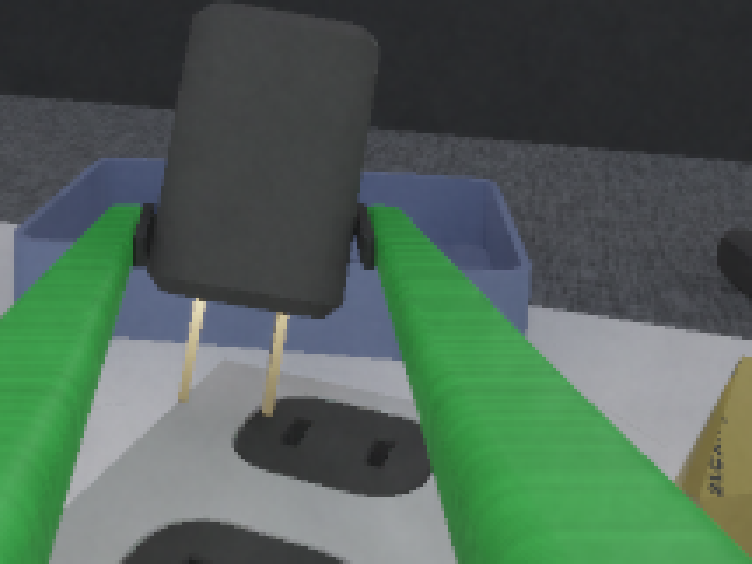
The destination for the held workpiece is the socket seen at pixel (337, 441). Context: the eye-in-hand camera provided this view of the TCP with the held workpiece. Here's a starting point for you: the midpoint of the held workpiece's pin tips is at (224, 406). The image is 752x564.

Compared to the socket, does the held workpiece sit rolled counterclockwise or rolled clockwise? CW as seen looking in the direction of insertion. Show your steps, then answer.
Across its tip, its midline runs from (178, 398) to (271, 413)
Matched to the socket, that would run from (183, 395) to (268, 416)
So it's rolled about 24° counterclockwise
Answer: Counterclockwise
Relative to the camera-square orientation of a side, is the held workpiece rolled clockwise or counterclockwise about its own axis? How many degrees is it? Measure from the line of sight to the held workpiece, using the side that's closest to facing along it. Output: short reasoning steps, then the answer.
Across its tip, its midline runs from (178, 398) to (271, 413)
Square to the camera, that would run from (178, 397) to (271, 414)
So it's rolled about 2° counterclockwise
Answer: Counterclockwise, 2°
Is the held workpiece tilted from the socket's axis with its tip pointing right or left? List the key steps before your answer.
Tip at (224, 406)
50 mm back along its center line: (278, 81)
If it were straight, that would be at (233, 78)
The difference has a component of 41.7 px right
At about 6.52 px/mm, that's 41.7 / 6.52 = 6.4 mm
Its top leans asin(6.4 / 50) = 7° that way, so its tip points left
Answer: Left
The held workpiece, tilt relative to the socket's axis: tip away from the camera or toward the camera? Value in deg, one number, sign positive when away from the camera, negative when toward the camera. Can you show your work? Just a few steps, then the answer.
If it were straight, the held workpiece would be seen about 63° from end-on
It's seen about 80° from end-on
Its top leans 80 - 63 = 17° away from the camera, so its tip points toward the camera
Answer: -17
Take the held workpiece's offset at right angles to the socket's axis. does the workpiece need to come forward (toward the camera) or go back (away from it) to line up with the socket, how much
forward, 5.2 mm
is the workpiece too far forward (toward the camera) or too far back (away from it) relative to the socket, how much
too far back, 5.2 mm
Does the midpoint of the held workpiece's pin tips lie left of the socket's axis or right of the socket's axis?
Left
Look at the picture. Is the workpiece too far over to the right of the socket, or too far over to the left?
left
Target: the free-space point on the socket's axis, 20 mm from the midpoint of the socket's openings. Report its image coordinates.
(342, 308)
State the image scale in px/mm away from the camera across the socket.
3.6
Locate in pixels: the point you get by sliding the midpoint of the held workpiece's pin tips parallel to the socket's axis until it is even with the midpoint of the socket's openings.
(224, 418)
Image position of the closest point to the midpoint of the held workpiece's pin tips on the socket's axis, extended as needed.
(337, 428)
